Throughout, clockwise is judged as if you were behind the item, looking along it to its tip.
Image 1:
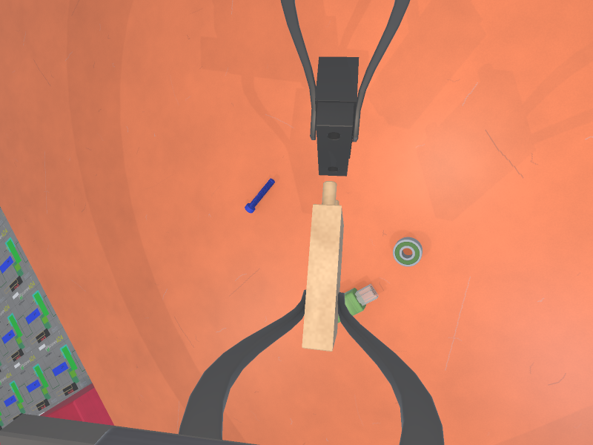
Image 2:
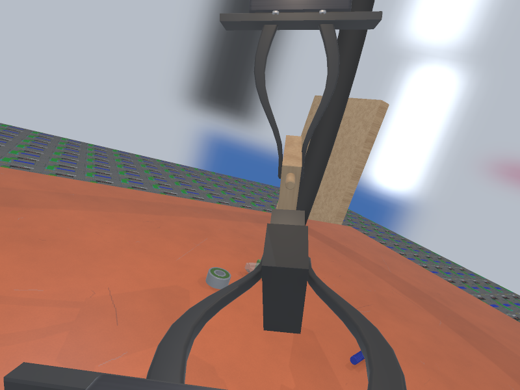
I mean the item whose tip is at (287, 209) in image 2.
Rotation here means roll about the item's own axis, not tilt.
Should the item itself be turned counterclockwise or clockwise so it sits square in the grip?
clockwise
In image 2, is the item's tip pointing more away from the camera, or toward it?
toward
